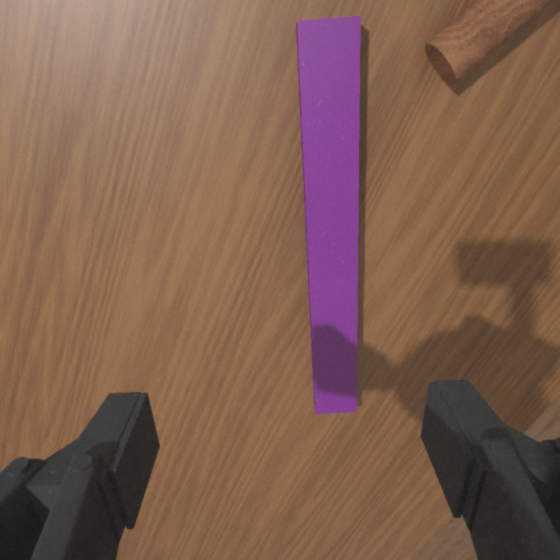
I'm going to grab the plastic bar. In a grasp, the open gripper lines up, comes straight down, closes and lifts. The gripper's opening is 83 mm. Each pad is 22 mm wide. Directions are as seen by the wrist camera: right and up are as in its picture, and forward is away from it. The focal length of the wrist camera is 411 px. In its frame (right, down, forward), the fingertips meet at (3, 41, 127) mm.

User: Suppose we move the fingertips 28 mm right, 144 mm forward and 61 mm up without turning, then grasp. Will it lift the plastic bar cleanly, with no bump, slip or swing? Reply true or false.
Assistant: true

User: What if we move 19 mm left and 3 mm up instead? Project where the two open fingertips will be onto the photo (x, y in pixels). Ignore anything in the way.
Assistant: (91, 411) and (360, 401)

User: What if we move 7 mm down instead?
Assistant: (154, 442) and (423, 432)

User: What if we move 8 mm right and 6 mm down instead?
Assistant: (182, 437) and (451, 427)

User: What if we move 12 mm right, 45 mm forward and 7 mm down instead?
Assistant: (216, 399) and (414, 391)

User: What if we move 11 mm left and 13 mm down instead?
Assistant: (120, 461) and (389, 451)

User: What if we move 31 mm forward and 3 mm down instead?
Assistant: (180, 399) and (396, 391)

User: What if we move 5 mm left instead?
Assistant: (137, 419) and (406, 409)

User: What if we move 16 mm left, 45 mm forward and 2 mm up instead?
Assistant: (149, 378) and (348, 370)
